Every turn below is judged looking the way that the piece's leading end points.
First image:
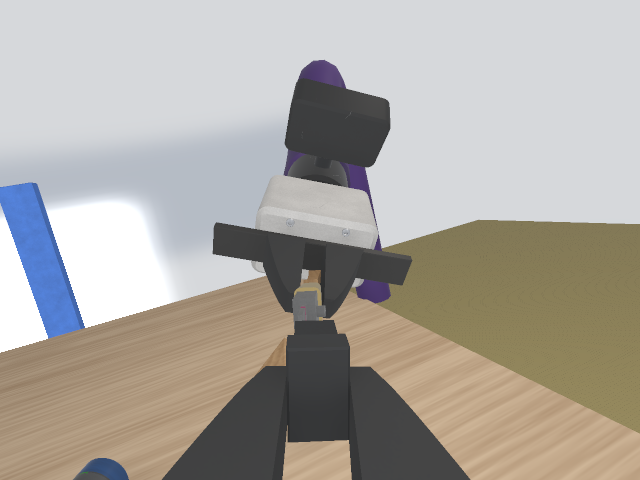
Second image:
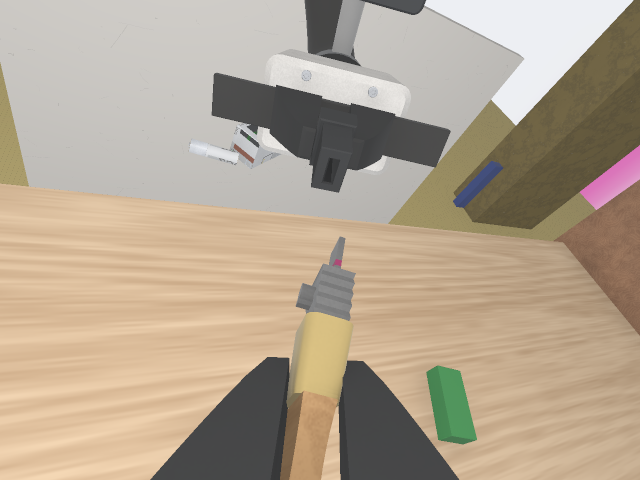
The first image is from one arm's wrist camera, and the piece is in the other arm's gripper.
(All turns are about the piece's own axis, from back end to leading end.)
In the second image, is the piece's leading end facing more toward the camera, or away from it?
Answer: away

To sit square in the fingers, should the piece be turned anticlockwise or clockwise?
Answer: anticlockwise

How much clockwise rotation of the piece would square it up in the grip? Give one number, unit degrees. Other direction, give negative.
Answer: -14
